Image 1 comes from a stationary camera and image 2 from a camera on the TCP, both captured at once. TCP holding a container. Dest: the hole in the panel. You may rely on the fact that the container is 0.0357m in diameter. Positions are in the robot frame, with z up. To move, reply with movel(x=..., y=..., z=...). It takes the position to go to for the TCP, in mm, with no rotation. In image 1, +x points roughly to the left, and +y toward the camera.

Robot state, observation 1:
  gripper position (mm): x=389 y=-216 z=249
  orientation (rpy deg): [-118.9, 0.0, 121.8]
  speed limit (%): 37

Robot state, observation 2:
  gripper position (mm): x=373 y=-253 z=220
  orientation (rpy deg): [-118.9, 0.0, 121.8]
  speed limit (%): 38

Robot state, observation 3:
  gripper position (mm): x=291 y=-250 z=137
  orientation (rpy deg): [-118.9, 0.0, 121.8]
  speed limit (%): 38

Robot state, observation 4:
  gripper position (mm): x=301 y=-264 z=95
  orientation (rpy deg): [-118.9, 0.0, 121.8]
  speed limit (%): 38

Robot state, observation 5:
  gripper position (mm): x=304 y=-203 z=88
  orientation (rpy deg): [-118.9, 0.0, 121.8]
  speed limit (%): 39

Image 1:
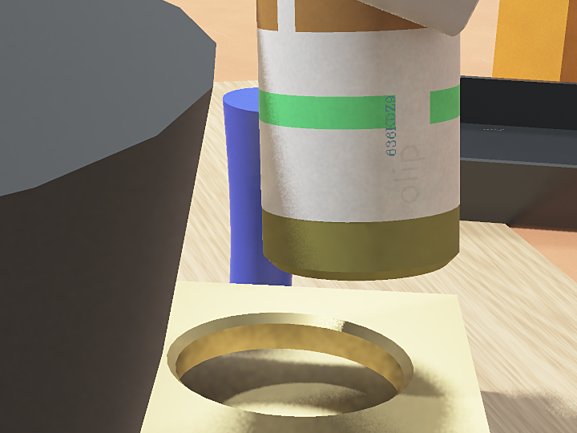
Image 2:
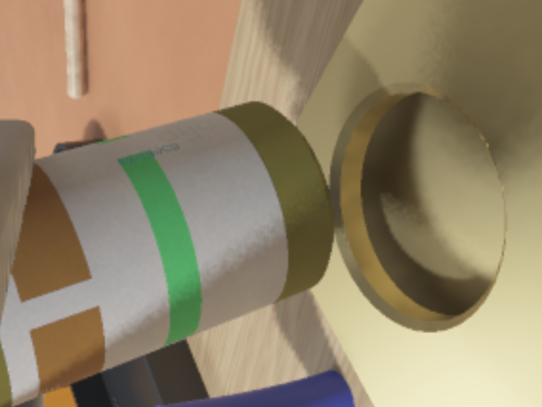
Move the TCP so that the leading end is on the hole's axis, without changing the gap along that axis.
movel(x=316, y=-196, z=88)
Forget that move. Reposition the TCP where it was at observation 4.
movel(x=301, y=-264, z=95)
